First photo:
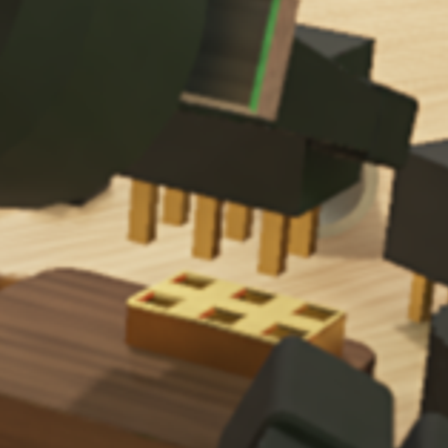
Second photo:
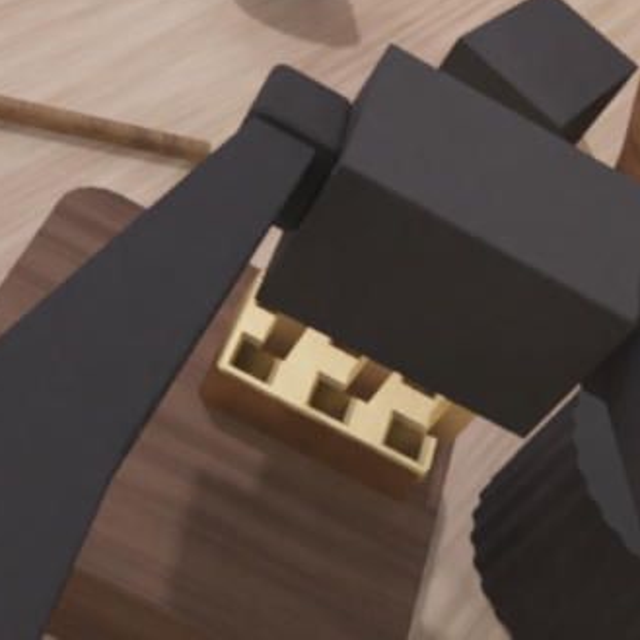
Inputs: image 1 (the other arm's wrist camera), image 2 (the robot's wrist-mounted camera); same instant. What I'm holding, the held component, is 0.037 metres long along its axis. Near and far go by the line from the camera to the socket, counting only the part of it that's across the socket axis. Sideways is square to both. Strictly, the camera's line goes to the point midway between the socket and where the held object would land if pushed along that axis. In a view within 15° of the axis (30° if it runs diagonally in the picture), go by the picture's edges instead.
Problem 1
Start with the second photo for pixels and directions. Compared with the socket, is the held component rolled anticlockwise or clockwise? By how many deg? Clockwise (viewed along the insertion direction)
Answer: Anticlockwise, 1 degree
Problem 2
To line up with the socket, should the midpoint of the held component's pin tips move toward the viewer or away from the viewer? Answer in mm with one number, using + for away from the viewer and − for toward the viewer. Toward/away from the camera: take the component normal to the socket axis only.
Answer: 8
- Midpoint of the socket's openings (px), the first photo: (238,306)
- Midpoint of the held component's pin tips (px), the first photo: (222,247)
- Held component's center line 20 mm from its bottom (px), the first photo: (231,130)
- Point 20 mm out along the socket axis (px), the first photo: (247,194)
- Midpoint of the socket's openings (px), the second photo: (343,367)
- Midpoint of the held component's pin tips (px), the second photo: (368,355)
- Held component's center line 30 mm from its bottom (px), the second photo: (480,212)
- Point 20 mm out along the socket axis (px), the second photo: (407,284)
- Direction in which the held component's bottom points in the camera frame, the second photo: [-0.47, 0.64, 0.61]
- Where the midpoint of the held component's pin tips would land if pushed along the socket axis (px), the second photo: (328,407)
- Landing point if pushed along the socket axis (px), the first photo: (216,318)
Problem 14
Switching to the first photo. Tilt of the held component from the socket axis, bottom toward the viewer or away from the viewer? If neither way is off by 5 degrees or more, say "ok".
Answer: ok
